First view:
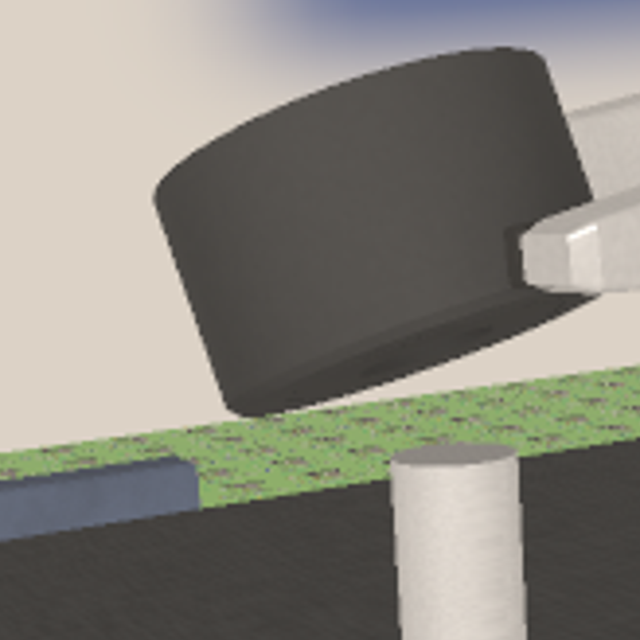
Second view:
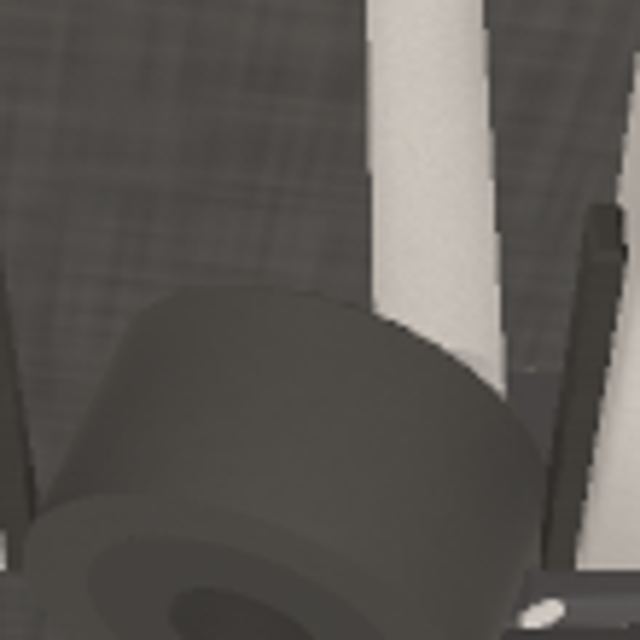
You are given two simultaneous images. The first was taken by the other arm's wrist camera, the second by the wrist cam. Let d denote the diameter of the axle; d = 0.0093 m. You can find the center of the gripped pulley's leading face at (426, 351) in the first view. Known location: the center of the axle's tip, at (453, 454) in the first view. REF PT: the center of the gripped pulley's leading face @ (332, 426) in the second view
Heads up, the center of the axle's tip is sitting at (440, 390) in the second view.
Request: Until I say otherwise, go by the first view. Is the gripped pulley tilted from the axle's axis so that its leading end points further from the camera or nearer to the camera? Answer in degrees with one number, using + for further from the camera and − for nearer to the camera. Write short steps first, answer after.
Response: If it were straight, the gripped pulley would be seen about 83° from end-on
It's seen about 96° from end-on
Its rear end leans 96 - 83 = 13° further from the camera, so its leading end points nearer to the camera
Final answer: -13
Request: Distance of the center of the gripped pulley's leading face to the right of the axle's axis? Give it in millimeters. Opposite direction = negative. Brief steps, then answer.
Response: Leading end at (426, 351), axle at (453, 454)
Gap along the axis ≈ 6.5 mm
Pushed straight on, it lands at (431, 434)
Its miss has a component of 20.9 px to the left
Scale that way ≈ 13.2 px/mm
Offset = 20.9 / 13.2 = 1.6 mm
Final answer: -1.6
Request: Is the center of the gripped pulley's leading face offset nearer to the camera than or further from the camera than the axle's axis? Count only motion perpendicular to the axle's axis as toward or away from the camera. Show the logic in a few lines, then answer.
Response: The first view: leading end at (426, 351), axle at (453, 454)
The second view: leading end at (332, 426), axle at (440, 390)
Let g be the gap along the axis, d the offset away from the first view's camera, and s the offset to the right in the first view
s ≈ -1.6 mm
In the first view it looks 8.0 mm out along the axis: 0.98 g + 0.19 d = 8.0
In the second view it looks -7.6 mm across the axis (right is positive): -0.76 d + 0.65 s = -7.6
Solving: g = 6.5 mm, d = 8.6 mm
Final answer: further
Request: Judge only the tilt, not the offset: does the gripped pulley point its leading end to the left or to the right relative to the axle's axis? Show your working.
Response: Leading end at (426, 351)
10 mm back along its center line: (383, 230)
If it were straight, that would be at (419, 221)
The difference has a component of 36.0 px to the left
At about 13.0 px/mm, that's 36.0 / 13.0 = 2.8 mm
Its rear end leans asin(2.8 / 10) = 16° that way, so its leading end points to the right
Final answer: right
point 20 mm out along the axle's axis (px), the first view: (438, 176)
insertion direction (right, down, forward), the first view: [0.06, 0.98, 0.21]
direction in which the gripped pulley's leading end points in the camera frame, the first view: [0.33, 0.94, -0.02]
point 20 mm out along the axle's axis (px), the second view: (449, 617)
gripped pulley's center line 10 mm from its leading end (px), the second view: (284, 542)
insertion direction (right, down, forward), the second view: [0.00, -0.83, 0.56]
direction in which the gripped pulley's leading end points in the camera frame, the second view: [0.34, -0.83, 0.45]
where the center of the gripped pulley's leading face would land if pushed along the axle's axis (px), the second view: (331, 355)
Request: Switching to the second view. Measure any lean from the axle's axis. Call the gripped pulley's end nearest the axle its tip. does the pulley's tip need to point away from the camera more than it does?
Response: yes
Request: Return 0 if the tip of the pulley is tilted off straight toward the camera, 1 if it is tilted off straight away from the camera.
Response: 0
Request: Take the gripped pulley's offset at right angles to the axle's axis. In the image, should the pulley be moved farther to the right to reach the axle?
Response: Yes
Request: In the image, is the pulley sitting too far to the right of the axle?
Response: No
